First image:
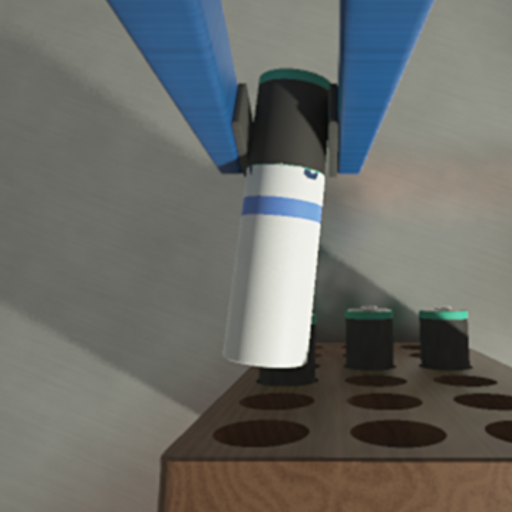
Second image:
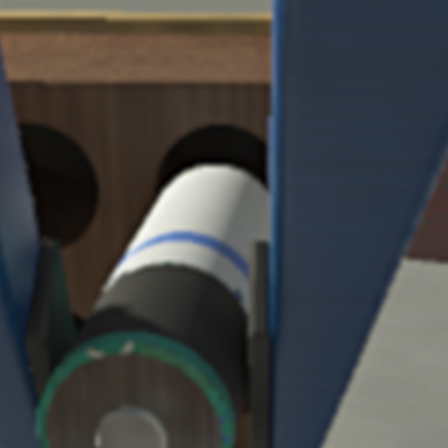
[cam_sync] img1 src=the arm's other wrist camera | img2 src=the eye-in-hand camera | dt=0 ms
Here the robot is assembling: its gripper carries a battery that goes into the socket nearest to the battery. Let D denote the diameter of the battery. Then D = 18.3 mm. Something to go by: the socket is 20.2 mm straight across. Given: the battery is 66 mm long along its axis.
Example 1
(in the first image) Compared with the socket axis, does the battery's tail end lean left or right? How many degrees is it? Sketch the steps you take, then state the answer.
Tip at (264,359)
50 mm back along its center line: (289,141)
If it were straight, that would be at (270,140)
The difference has a component of 19.0 px right
At about 4.18 px/mm, that's 19.0 / 4.18 = 4.5 mm
Its tail end leans asin(4.5 / 50) = 5° that way, so its tip points left
So: right, 5 deg

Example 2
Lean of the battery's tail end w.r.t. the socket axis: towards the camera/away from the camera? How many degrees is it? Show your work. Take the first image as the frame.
Tip at (264,359)
50 mm back along its center line: (289,141)
If it were straight, that would be at (270,140)
The difference has a component of 1.0 px towards the camera
At about 1.17 px/mm, that's 1.0 / 1.17 = 0.9 mm
Its tail end leans asin(0.9 / 50) = 1° that way, so its tip points away from the camera
So: towards, 1 deg

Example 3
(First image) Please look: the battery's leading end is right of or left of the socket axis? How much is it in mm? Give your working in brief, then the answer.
Tip at (264,359), socket at (261,432)
Gap along the axis ≈ 14.1 mm
Pushed straight in, it lands at (262,429)
Its miss has a component of 1.1 px right
Scale that way ≈ 4.77 px/mm
Offset = 1.1 / 4.77 = 0.2 mm
So: right, 0.2 mm

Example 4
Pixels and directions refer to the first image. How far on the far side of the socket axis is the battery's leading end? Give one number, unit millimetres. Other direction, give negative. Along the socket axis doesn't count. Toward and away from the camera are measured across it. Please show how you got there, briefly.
The first image: tip at (264,359), socket at (261,432)
The second image: tip at (218,230), socket at (220,190)
Let g be the gap along the axis, d the offset away from the first image's camera, and s the offset to the right in the first image
s ≈ 0.2 mm
In the first image it looks 14.1 mm out along the axis: 0.97 g + 0.26 d = 14.1
In the second image it looks 5.5 mm out along the axis: 0.26 g + 0.94 d + 0.23 s = 5.5
Solving: g = 14.0 mm, d = 1.9 mm
So: 1.9
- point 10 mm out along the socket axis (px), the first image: (263,381)
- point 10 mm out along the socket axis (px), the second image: (218,209)
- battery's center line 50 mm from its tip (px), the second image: (160,371)
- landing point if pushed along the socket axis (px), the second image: (220,202)

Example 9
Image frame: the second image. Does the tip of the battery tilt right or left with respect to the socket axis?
right

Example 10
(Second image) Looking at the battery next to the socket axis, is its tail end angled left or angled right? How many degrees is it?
left, 5 deg
